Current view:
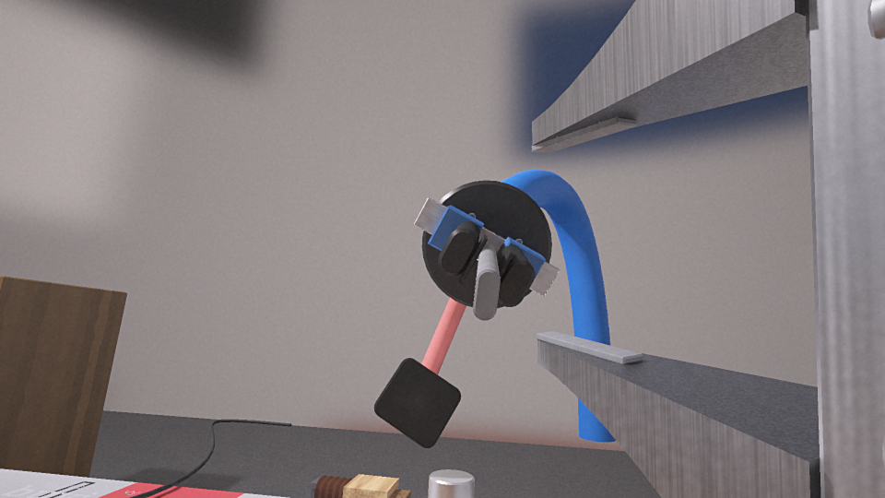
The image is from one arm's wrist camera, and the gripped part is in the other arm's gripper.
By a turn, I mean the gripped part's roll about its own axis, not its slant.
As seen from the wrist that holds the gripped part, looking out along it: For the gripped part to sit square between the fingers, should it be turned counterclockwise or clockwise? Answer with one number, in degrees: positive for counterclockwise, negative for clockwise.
+22
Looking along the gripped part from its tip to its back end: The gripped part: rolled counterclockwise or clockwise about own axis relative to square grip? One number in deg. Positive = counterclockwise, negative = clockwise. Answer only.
+22
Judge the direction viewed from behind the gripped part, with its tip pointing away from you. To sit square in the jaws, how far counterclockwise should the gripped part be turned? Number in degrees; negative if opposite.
+22
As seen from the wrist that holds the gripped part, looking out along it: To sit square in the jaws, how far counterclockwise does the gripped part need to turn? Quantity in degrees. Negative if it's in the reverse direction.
+22
